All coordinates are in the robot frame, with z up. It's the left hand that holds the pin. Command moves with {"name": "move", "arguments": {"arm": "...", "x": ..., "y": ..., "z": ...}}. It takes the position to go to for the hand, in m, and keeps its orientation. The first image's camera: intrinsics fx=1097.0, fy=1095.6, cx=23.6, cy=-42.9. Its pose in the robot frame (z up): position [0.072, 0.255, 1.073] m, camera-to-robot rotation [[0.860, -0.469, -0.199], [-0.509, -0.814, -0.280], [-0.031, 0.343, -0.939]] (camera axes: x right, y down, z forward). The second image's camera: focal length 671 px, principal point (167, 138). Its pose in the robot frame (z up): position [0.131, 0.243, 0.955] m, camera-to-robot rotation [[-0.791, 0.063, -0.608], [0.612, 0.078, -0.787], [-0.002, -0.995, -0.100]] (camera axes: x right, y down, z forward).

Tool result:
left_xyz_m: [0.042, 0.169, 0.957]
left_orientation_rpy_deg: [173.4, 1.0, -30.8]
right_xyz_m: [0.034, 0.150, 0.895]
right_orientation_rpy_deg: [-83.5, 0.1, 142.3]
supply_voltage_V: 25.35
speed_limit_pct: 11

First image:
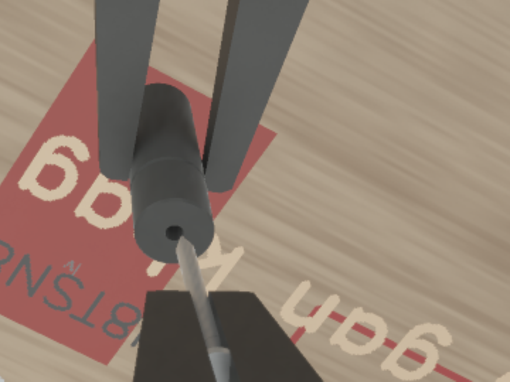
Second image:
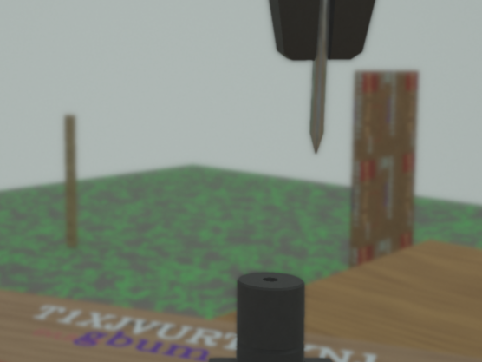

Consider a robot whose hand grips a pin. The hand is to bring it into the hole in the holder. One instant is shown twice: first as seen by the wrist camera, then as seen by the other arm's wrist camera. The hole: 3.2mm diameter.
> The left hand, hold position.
{"name": "move", "arguments": {"arm": "left", "x": 0.042, "y": 0.169, "z": 0.957}}
